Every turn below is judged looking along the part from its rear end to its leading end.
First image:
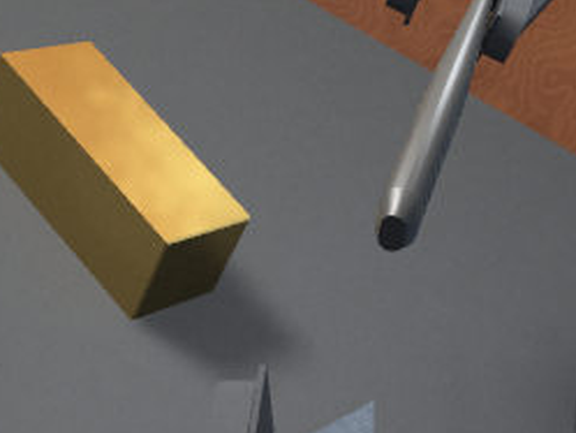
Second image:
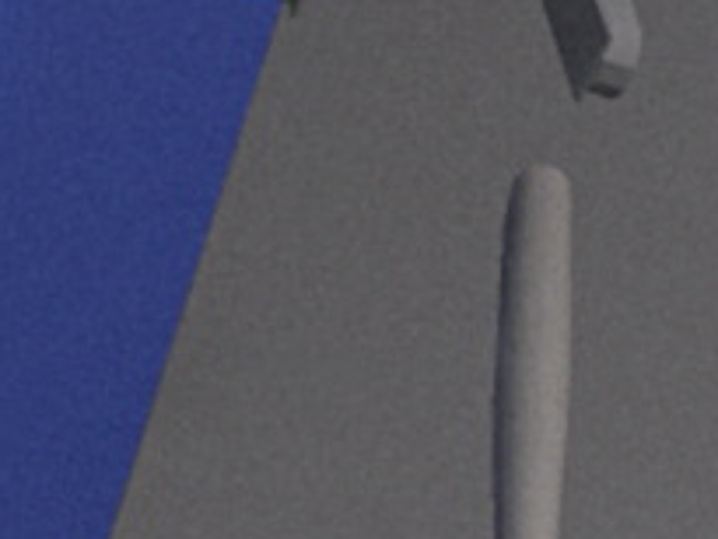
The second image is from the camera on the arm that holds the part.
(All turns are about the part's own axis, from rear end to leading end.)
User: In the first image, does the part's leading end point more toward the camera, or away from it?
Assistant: toward

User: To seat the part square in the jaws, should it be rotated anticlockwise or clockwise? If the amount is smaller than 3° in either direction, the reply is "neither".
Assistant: anticlockwise

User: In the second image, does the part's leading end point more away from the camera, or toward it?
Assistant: away
